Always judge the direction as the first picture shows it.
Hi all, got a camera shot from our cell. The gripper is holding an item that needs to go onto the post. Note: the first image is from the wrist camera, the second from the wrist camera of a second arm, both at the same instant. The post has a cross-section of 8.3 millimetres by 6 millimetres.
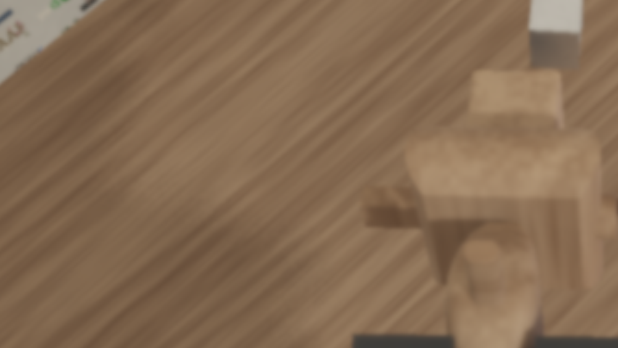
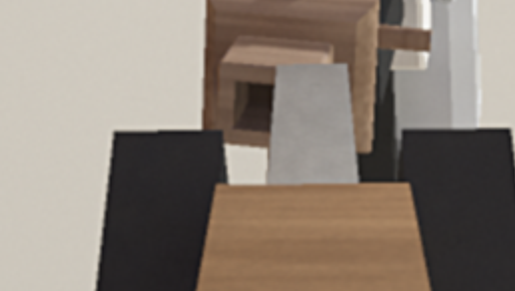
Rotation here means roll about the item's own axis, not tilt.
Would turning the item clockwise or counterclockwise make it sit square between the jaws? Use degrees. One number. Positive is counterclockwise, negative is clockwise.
-5.0
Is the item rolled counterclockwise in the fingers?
yes
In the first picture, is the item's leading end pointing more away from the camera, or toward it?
away
